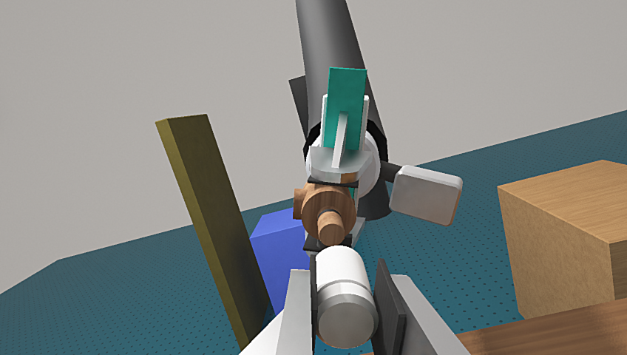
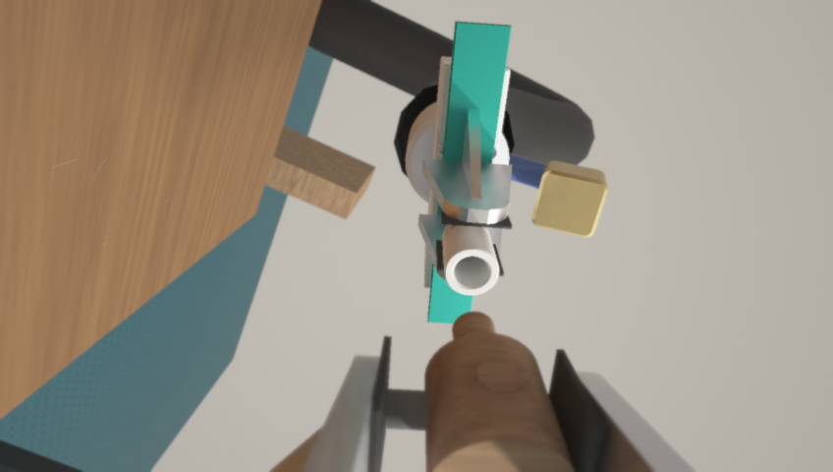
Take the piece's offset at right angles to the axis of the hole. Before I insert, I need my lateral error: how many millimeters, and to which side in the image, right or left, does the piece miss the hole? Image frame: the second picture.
1.8 mm, left

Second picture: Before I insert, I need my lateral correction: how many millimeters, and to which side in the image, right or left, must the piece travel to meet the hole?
1.8 mm, right

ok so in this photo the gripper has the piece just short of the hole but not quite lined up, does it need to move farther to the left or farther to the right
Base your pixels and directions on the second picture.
farther to the right
